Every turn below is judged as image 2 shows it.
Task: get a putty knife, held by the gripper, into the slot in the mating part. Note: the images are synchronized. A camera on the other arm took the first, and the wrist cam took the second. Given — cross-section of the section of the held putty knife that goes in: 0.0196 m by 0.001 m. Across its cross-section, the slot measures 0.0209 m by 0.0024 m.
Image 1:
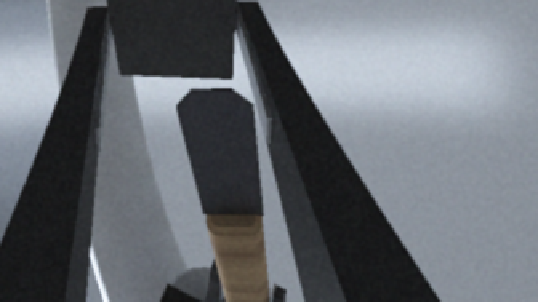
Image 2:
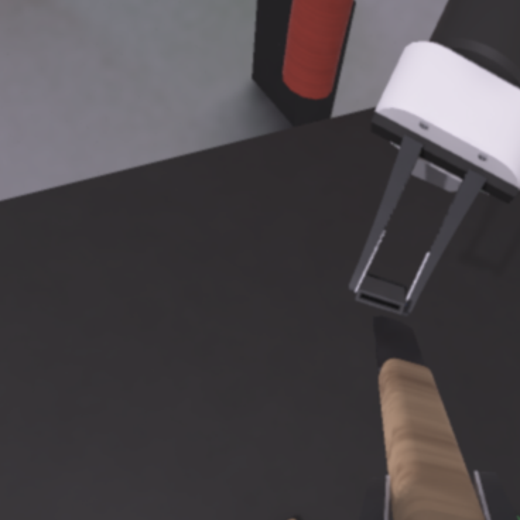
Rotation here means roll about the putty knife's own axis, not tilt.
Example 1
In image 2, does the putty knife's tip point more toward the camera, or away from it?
Away

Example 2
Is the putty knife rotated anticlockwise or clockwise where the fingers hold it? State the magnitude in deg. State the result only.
21.1° clockwise
